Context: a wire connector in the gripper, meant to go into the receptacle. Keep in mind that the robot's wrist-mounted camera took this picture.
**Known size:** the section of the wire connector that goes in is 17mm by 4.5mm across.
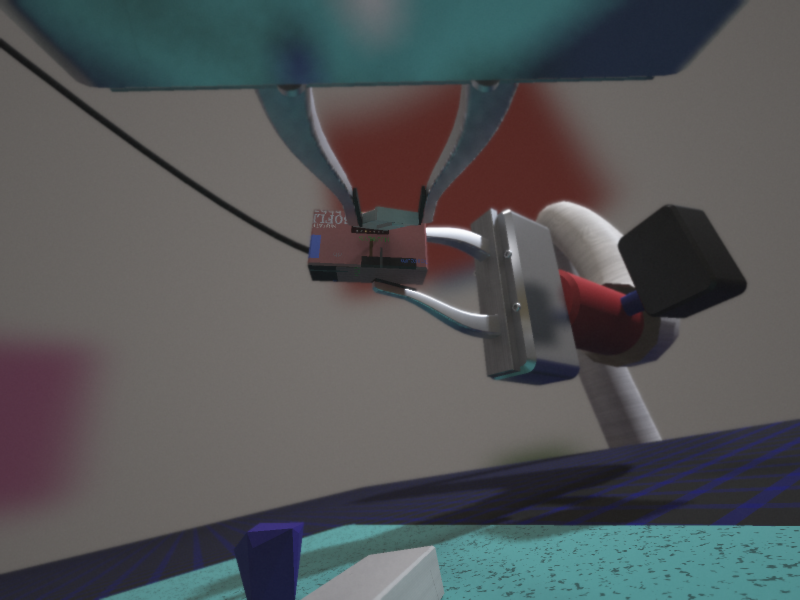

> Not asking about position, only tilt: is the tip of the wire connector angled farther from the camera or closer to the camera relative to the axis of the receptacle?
Farther
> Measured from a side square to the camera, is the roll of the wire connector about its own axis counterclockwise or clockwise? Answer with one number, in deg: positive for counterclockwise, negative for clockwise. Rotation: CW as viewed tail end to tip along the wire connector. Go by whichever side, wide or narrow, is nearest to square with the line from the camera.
-20
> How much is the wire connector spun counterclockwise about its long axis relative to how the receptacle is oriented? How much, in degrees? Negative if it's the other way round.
6
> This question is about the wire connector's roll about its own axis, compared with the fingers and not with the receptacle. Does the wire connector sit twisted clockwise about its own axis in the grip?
Yes
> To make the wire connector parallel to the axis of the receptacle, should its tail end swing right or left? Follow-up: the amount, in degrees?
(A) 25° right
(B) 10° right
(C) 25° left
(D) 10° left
C
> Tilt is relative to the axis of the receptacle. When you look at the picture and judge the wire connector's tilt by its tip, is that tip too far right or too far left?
The tip is too far left.
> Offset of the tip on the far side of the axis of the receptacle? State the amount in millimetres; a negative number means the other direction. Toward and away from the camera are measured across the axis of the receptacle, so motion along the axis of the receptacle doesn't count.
-0.1
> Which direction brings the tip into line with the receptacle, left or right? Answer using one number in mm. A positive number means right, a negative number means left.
0.0
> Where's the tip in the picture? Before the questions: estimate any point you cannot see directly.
(370, 223)
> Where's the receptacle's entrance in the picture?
(370, 229)
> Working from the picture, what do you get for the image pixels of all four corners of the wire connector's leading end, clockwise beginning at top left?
(352, 216), (387, 220), (386, 230), (352, 226)
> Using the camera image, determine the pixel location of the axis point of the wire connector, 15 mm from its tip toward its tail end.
(385, 219)
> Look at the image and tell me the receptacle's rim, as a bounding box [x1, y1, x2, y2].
[350, 224, 388, 234]
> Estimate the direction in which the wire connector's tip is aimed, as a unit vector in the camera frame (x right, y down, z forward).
[-0.50, -0.08, 0.86]
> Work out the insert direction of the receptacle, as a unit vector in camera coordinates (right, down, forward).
[-0.09, 0.41, 0.91]
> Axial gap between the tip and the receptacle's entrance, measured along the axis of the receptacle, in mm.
4.4 mm
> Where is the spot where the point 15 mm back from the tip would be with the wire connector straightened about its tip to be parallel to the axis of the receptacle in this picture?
(370, 201)
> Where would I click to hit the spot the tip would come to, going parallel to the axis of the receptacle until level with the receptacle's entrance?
(370, 229)
